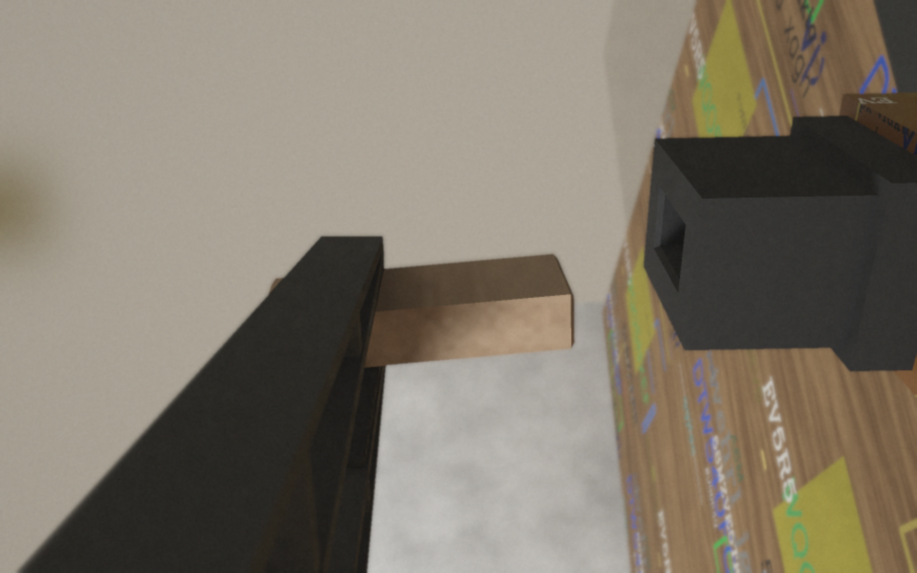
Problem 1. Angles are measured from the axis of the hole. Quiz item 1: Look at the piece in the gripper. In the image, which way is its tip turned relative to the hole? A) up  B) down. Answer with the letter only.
A

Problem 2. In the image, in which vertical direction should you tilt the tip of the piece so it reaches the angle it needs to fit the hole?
Down

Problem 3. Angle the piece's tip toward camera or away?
toward

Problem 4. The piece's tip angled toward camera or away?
away

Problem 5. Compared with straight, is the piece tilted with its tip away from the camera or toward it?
It's tilted with its tip away from the camera.

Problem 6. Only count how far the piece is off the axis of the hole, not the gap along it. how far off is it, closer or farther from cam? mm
closer, 3.7 mm

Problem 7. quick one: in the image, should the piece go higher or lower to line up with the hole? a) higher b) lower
a
